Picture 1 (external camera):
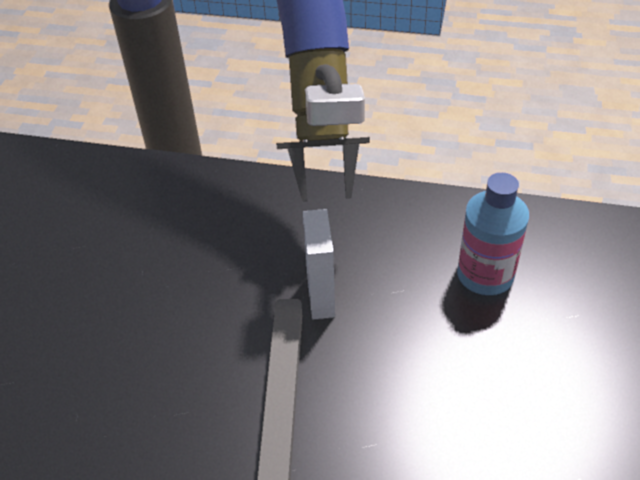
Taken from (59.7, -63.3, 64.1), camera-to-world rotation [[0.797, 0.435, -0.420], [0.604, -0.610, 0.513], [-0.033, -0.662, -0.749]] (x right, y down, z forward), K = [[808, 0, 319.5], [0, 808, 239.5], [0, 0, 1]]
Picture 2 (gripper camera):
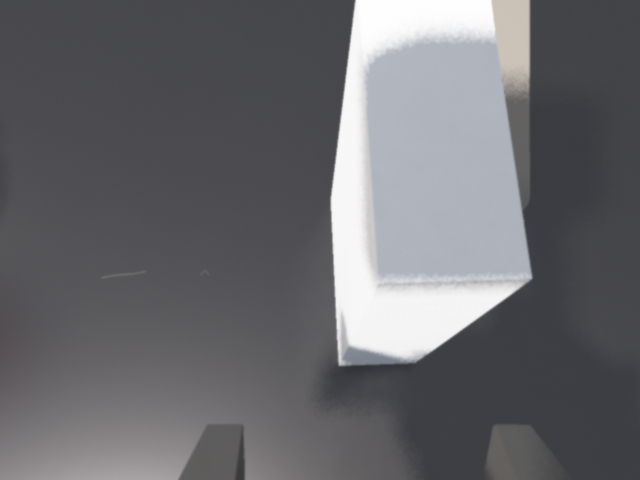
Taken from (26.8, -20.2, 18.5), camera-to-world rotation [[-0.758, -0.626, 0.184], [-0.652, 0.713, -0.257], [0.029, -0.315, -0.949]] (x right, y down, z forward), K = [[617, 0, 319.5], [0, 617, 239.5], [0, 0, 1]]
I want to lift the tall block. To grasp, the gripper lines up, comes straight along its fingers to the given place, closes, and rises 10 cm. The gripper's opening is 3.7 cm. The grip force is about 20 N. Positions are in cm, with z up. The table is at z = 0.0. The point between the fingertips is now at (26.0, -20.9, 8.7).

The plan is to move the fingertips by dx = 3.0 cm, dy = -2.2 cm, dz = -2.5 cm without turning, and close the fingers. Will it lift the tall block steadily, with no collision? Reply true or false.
false

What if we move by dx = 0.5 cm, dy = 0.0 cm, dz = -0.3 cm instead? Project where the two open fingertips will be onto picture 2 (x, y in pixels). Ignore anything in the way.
(221, 424) and (456, 425)

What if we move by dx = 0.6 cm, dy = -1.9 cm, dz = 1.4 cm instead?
(295, 308) and (561, 310)

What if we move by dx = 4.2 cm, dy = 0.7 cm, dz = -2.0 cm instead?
(68, 326) and (263, 327)

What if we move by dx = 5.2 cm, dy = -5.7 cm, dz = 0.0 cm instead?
(246, 18) and (441, 22)
